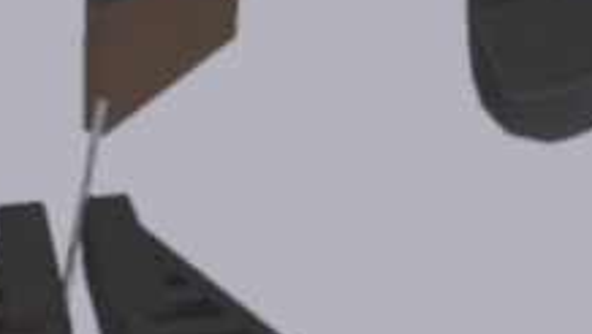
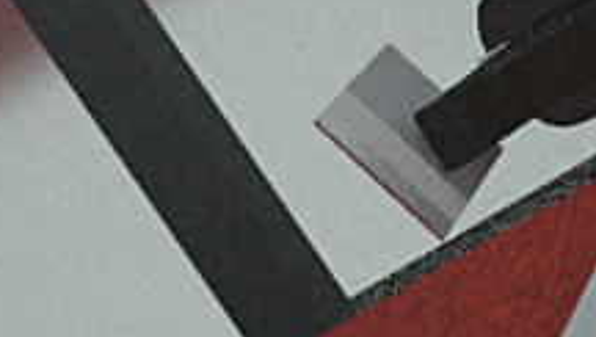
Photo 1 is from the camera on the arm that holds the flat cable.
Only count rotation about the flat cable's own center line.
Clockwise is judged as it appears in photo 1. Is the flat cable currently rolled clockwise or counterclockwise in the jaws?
Clockwise

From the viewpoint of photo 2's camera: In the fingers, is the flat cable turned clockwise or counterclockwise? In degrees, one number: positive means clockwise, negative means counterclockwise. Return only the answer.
-8
